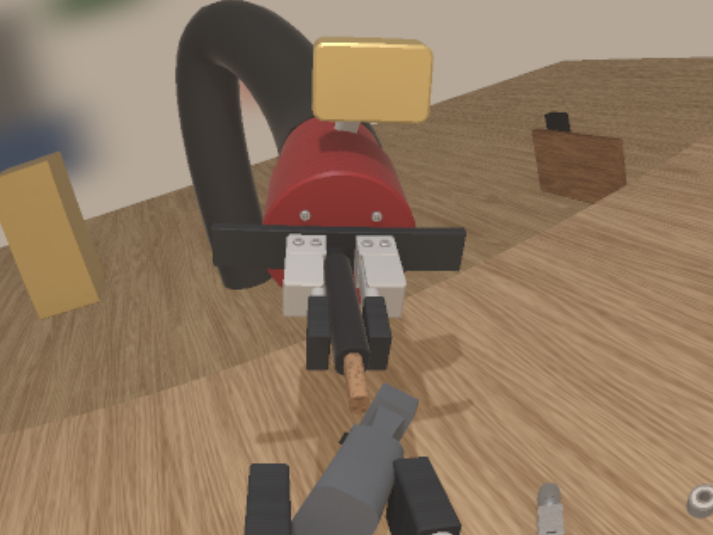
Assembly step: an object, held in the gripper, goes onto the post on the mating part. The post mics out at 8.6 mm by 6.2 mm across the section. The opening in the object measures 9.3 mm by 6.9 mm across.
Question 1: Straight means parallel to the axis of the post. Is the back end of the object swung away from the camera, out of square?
No
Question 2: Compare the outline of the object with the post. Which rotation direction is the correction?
Counterclockwise
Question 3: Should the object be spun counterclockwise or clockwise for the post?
Counterclockwise
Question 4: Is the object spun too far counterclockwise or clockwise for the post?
Clockwise
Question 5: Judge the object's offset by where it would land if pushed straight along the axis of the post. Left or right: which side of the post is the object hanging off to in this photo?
right
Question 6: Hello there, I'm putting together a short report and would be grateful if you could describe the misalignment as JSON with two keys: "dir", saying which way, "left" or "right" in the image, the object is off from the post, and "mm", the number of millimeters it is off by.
{"dir": "right", "mm": 9.2}
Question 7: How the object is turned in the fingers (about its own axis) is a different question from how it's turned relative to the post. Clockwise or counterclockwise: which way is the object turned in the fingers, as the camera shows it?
clockwise
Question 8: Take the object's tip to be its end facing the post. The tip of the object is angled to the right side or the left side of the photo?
It is angled to the right side.
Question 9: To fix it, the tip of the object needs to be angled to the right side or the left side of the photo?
It needs to be angled to the left side.
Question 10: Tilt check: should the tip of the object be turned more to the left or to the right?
left
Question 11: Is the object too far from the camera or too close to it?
Too close to the camera, by 2.6 mm.
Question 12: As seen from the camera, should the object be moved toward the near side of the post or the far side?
far
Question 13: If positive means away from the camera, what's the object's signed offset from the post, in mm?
-2.6 mm
